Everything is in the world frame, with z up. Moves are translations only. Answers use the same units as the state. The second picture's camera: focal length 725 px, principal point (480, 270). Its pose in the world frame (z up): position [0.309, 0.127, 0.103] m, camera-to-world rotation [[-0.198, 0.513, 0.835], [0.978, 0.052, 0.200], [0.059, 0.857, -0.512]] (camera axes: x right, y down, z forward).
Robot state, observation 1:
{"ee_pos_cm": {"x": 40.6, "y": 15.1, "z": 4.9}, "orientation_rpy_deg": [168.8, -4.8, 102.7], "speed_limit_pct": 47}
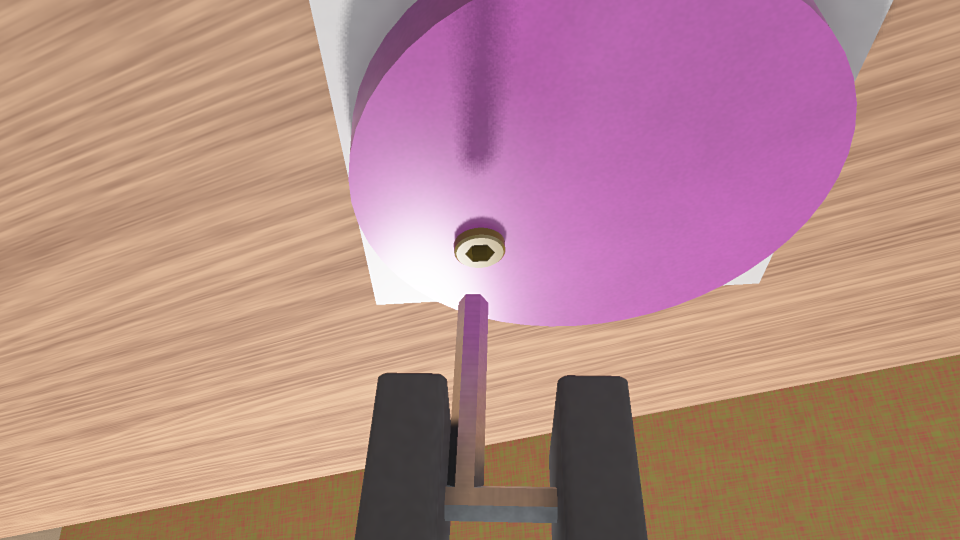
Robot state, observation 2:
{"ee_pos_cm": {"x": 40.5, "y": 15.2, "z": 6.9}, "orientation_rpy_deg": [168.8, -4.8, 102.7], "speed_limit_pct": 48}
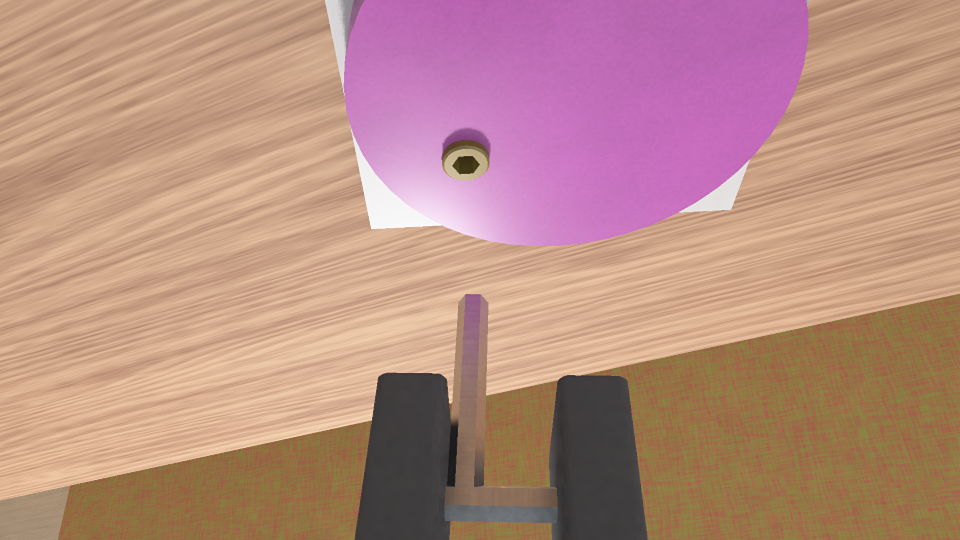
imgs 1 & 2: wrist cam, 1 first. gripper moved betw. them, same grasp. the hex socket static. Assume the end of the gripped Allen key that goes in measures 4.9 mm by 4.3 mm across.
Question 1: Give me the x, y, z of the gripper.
{"x": 40.5, "y": 15.2, "z": 6.9}
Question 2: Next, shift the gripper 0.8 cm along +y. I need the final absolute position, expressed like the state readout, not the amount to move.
{"x": 40.5, "y": 16.0, "z": 6.9}
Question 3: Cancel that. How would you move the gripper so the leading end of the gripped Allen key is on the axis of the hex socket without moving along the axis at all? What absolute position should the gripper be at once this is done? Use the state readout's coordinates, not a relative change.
{"x": 40.2, "y": 15.2, "z": 6.9}
